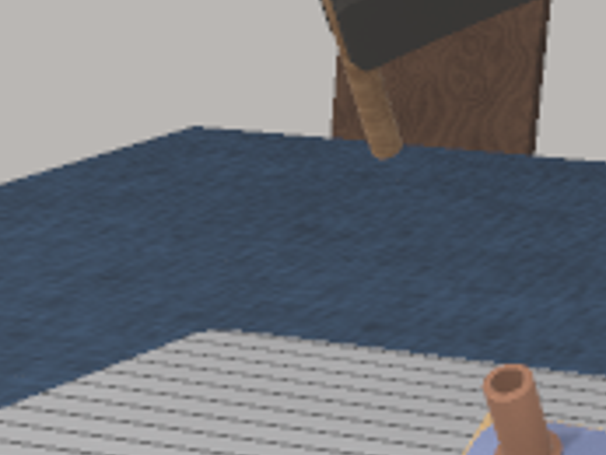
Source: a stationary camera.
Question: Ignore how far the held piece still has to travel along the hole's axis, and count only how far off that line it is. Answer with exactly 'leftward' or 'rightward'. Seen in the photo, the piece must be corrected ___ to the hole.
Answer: rightward
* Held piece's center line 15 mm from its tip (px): [369, 94]
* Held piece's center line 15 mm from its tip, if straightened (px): [370, 94]
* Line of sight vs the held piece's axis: 53°
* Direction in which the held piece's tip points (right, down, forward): [0.34, 0.62, 0.71]
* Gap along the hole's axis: 54.7 mm
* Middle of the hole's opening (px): [507, 380]
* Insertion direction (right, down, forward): [0.34, 0.60, 0.72]
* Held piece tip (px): [386, 148]
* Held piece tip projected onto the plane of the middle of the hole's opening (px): [441, 327]
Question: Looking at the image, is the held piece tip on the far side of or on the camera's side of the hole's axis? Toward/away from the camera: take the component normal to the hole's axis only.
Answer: Far side
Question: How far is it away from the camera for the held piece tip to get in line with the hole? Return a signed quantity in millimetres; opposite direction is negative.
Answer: -23.5
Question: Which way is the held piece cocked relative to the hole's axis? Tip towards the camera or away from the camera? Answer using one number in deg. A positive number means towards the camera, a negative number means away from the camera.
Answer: 1
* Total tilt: 2°
